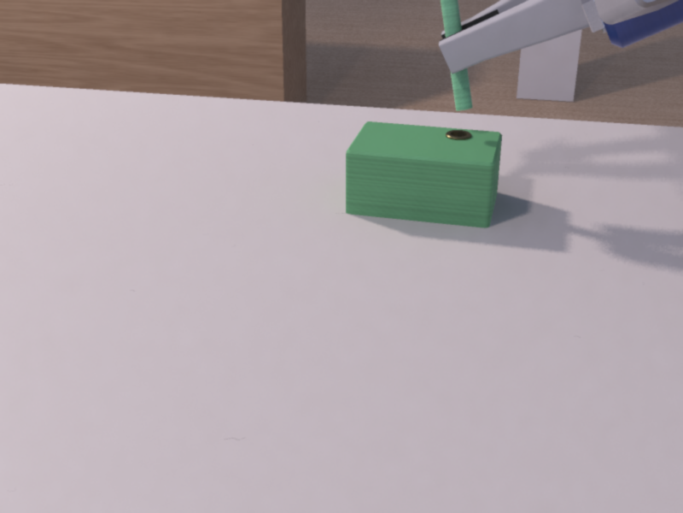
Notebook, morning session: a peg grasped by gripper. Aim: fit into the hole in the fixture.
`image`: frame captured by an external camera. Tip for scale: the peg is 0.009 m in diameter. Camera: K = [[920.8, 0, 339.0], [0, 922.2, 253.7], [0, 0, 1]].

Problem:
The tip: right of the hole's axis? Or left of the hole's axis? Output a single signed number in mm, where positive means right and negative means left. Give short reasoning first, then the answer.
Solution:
Tip at [464, 108], hole at [458, 133]
Gap along the axis ≈ 14.3 mm
Pushed straight in, it lands at [462, 134]
Its miss has a component of 4.0 px right
Scale that way ≈ 1.84 px/mm
Offset = 4.0 / 1.84 = 2.2 mm
Answer: 2.2

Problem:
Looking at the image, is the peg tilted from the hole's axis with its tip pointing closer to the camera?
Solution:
yes

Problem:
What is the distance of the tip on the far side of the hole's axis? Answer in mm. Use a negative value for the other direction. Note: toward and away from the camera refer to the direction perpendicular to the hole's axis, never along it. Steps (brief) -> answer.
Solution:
Tip at [464, 108], hole at [458, 133]
Gap along the axis ≈ 14.3 mm
Pushed straight in, it lands at [462, 134]
Its miss has a component of 0.1 px closer to the camera
Scale that way ≈ 0.6 px/mm
Offset = 0.1 / 0.6 = 0.2 mm
Answer: -0.2

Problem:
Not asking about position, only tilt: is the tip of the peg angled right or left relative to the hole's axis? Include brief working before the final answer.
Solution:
Tip at [464, 108]
50 mm back along its center line: [451, 14]
If it were straight, that would be at [470, 15]
The difference has a component of 19.7 px left
At about 1.93 px/mm, that's 19.7 / 1.93 = 10.2 mm
Its rear end leans asin(10.2 / 50) = 12° that way, so its tip points right
Answer: right

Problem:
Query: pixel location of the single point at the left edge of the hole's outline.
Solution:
[450, 133]

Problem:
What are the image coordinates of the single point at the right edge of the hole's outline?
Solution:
[467, 134]

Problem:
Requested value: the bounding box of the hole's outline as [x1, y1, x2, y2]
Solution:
[450, 131, 467, 136]

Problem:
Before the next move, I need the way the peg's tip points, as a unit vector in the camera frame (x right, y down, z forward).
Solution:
[0.17, 0.95, 0.26]
